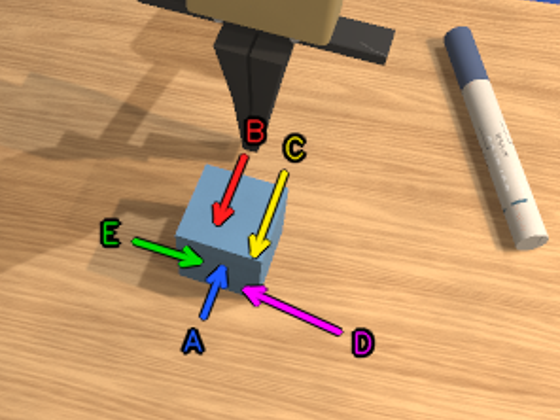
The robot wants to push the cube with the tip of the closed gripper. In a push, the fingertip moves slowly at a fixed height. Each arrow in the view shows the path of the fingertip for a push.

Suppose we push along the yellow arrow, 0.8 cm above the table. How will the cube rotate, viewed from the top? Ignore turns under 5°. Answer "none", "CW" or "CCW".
CW

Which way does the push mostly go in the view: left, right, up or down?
down
